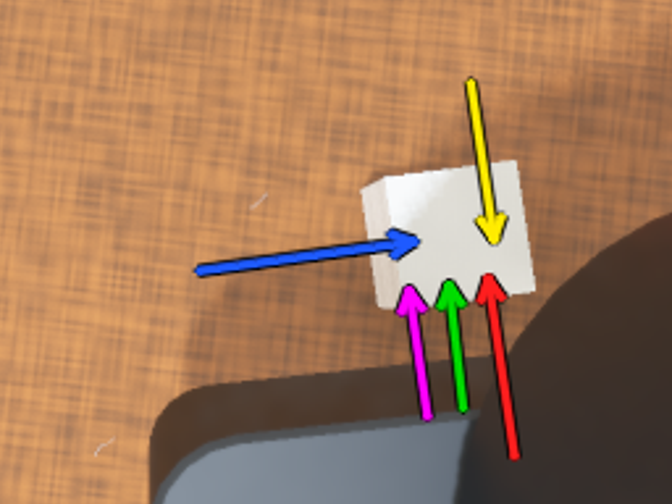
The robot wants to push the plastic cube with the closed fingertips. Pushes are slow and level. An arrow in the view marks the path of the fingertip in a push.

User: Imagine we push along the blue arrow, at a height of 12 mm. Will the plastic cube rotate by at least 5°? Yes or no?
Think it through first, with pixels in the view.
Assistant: The push goes from (199, 270) to (413, 241).
In the view, it goes mostly right.
The center of mass is at (443, 237).
The push's line passes through the center of mass.
Pushing right, through the center of mass, slides it with almost no turn.
Answer: No
